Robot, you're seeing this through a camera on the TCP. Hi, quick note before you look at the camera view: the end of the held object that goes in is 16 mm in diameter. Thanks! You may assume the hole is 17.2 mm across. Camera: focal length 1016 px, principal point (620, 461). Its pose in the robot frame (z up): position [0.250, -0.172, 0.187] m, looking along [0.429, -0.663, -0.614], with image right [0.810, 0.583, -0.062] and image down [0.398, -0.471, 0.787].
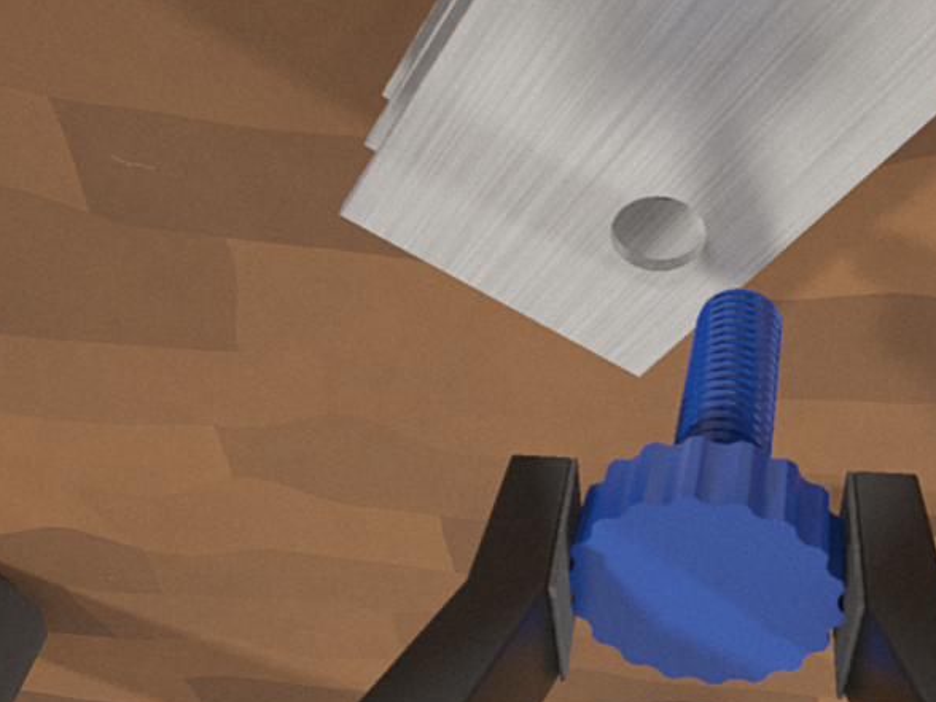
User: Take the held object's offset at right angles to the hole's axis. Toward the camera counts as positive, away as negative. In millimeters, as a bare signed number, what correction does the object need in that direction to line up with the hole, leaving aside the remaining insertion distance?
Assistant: 13
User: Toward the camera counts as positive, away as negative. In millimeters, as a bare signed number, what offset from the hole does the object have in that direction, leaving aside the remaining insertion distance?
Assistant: -13
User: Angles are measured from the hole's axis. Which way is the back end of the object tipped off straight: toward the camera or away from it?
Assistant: The back end is tipped toward the camera.
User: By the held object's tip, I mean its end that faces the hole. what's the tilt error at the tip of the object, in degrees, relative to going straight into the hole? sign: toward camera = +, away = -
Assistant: -10°
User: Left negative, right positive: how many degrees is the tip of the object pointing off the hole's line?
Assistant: 5°
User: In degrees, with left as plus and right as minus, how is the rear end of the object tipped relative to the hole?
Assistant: +5°
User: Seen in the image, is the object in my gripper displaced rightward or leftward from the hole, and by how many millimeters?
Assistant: Rightward, 15 mm
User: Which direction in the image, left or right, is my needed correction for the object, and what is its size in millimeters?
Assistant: Left, 15 mm
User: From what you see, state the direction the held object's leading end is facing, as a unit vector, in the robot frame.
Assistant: [0.18, -0.08, -0.98]
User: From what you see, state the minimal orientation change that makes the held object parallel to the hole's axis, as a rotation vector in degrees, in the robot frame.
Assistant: [4, 10, 0]
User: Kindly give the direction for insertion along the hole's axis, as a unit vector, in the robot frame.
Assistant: [0.00, 0.00, -1.00]
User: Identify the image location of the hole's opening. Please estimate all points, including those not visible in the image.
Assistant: (657, 235)
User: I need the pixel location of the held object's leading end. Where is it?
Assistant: (739, 322)
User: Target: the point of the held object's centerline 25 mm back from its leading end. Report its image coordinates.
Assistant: (727, 407)
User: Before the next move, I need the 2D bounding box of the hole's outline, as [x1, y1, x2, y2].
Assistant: [610, 196, 705, 271]
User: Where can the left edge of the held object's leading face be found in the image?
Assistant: (700, 320)
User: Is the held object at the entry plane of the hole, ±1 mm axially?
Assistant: No
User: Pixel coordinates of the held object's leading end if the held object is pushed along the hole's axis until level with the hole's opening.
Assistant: (739, 291)
